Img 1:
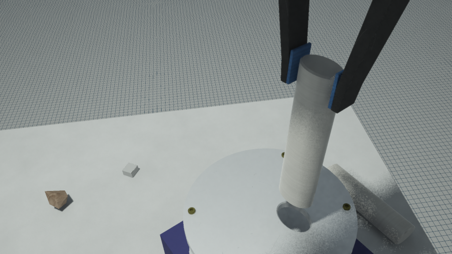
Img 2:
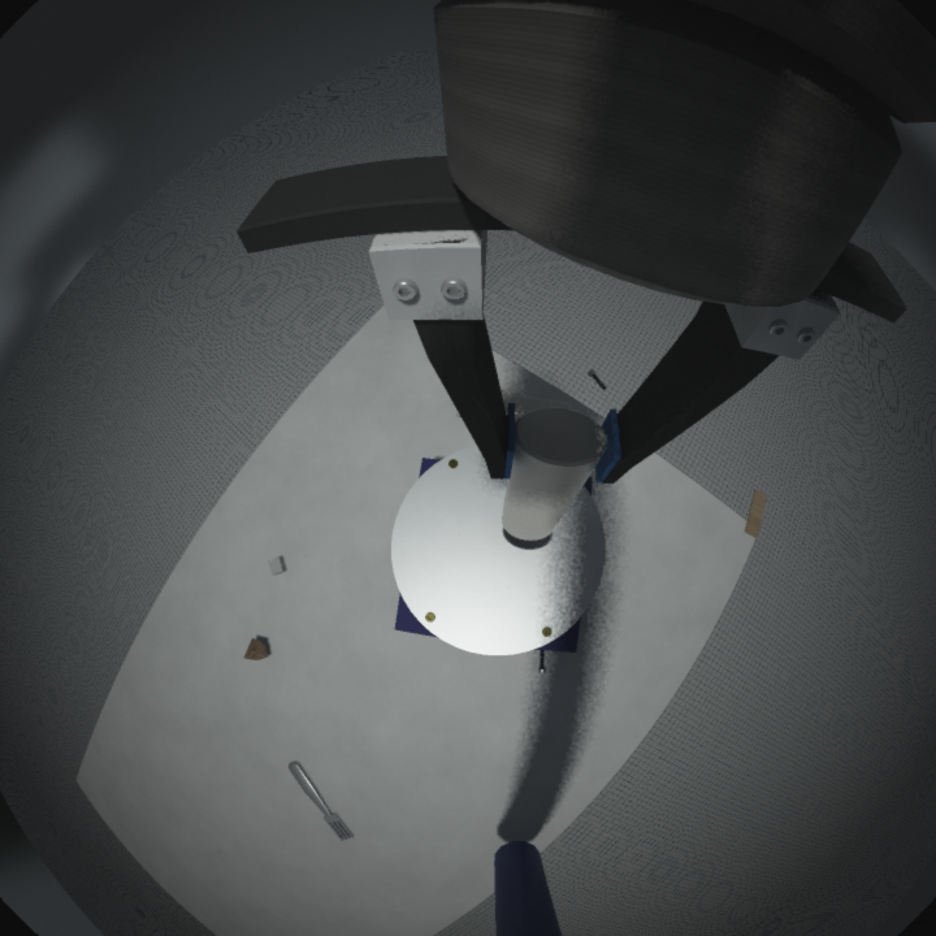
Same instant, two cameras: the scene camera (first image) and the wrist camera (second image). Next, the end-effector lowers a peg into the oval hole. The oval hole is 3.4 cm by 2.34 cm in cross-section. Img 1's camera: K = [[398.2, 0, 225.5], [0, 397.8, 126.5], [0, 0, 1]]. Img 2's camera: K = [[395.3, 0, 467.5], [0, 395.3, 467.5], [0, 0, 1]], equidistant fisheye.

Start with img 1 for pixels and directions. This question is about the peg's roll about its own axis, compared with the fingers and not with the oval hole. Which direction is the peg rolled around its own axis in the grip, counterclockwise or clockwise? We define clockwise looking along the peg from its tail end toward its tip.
Clockwise
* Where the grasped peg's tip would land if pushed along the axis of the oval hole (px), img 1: [293, 213]
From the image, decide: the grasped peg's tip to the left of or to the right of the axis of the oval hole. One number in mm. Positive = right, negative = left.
-1
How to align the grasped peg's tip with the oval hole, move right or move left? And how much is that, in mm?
Right, 1 mm
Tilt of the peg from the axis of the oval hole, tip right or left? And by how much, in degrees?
Left, 3.0°
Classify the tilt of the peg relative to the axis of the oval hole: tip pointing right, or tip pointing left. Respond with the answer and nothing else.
Left
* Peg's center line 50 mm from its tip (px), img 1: [304, 150]
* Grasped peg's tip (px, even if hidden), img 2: [527, 522]
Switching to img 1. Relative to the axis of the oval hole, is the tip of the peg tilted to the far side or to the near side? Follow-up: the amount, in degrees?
Near side, 3.8°
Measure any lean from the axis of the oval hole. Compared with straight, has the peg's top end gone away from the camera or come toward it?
Away
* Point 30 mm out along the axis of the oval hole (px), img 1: [296, 194]
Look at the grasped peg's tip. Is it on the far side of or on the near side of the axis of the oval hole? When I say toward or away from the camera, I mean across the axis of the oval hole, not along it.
Far side
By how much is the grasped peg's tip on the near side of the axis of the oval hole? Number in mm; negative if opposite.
-3
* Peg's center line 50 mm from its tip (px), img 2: [537, 499]
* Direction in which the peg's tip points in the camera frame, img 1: [-0.03, 0.77, 0.63]
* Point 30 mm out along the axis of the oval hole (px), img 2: [532, 525]
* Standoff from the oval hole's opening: 26 mm
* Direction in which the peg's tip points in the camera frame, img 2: [0.05, 0.38, 0.93]
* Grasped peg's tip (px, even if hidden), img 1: [295, 194]
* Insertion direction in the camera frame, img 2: [0.05, 0.30, 0.95]
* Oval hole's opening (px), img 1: [293, 216]
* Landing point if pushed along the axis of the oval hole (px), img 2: [524, 529]
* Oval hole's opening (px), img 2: [527, 531]
